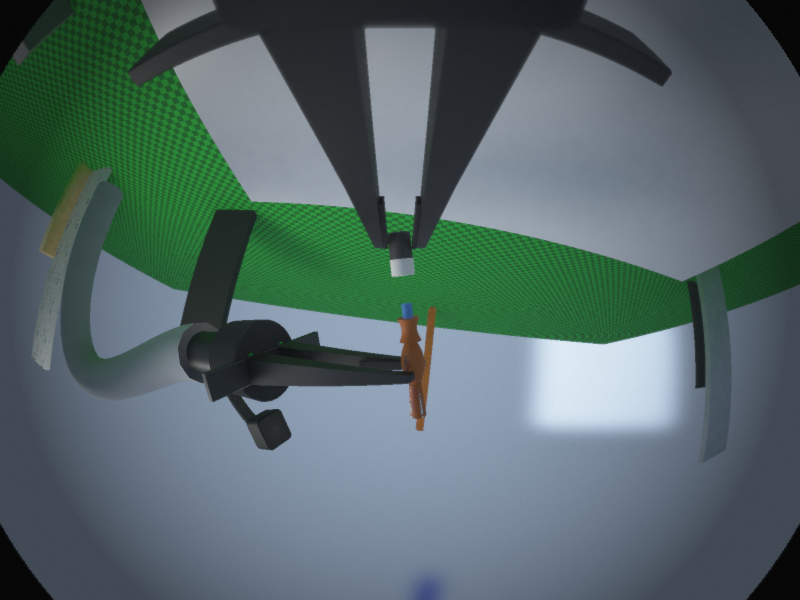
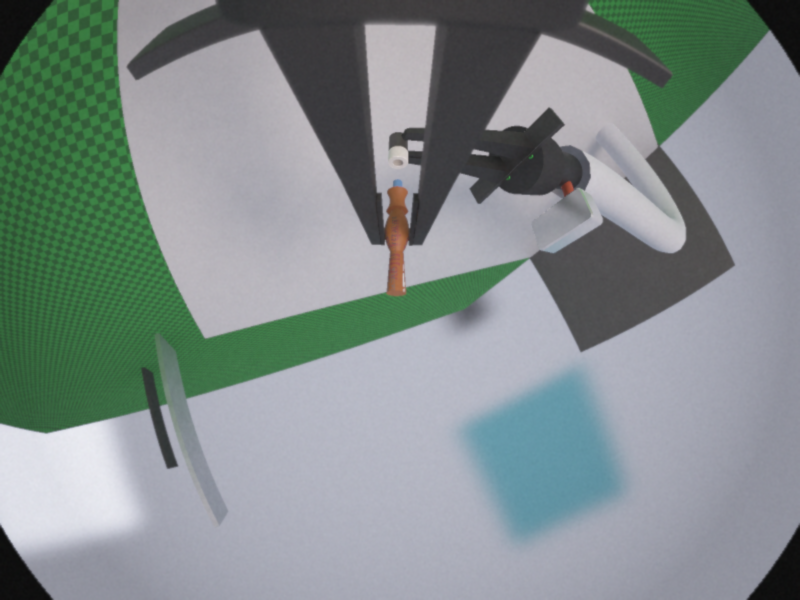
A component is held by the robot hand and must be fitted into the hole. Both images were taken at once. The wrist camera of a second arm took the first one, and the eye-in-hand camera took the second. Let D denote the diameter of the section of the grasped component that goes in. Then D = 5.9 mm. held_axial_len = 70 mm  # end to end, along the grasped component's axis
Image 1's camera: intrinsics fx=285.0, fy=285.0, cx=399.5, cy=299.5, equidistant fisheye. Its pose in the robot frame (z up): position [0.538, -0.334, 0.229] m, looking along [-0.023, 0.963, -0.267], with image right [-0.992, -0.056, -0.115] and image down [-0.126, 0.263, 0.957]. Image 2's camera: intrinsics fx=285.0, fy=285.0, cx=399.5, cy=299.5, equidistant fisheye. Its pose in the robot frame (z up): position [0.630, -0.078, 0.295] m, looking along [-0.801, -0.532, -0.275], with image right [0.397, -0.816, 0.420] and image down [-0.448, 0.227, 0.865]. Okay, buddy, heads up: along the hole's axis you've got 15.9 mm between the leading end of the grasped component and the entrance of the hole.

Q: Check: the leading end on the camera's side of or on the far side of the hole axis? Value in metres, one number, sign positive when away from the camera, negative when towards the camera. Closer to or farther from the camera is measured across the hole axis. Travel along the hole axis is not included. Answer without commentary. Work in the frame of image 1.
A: 0.000

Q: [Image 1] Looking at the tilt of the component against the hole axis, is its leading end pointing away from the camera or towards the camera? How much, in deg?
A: 0°

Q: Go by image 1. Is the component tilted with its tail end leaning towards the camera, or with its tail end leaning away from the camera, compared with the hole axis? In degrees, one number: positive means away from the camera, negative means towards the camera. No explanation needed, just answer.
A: 0

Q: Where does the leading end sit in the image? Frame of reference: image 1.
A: (406, 303)

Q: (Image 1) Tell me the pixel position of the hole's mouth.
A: (403, 275)

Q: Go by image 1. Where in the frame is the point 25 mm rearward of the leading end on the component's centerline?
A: (411, 346)

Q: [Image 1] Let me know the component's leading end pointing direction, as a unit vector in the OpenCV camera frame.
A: [-0.11, -0.99, -0.11]

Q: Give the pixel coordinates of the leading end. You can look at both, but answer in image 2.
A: (397, 181)

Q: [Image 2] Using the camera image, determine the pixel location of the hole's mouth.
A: (397, 163)

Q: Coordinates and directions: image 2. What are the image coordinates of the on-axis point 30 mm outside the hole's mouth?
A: (397, 200)

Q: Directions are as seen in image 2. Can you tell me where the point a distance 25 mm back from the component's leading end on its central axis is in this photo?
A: (397, 216)

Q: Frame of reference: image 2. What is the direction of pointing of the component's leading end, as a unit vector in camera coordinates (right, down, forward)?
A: [0.01, -0.97, 0.25]

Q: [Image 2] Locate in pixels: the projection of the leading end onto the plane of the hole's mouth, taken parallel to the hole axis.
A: (397, 163)

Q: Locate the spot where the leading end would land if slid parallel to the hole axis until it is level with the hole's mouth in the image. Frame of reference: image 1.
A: (403, 275)
